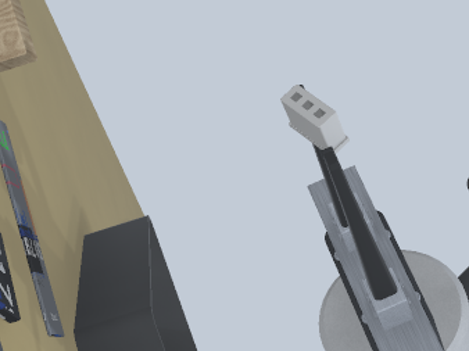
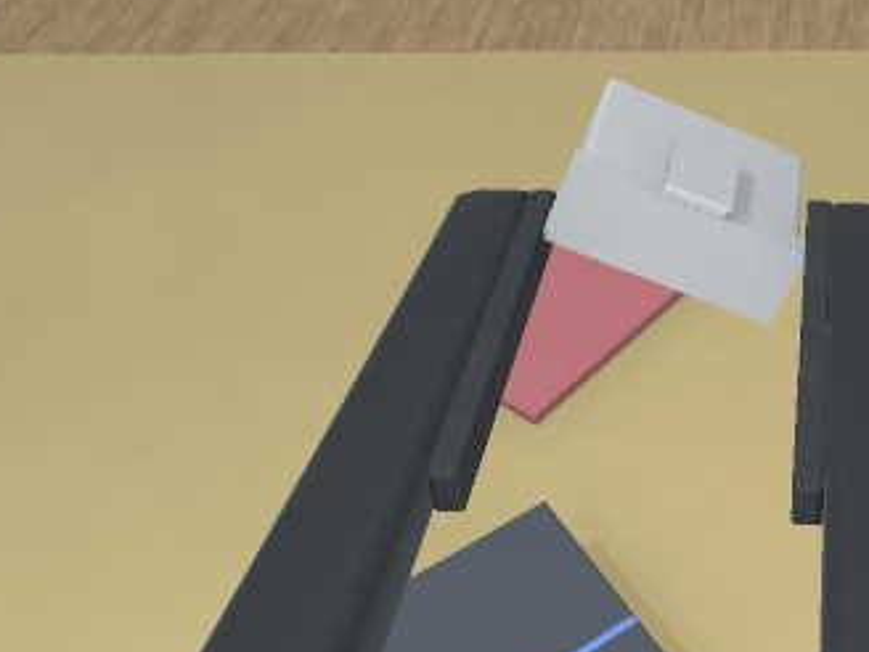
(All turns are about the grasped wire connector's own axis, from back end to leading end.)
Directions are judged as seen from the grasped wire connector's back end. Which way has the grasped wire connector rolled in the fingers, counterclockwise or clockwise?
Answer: Clockwise

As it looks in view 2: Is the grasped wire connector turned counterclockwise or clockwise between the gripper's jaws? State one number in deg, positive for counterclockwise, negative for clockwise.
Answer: -24

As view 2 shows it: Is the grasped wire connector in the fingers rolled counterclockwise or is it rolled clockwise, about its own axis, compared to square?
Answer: Clockwise

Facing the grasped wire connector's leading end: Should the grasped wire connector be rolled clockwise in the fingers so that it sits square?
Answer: Yes
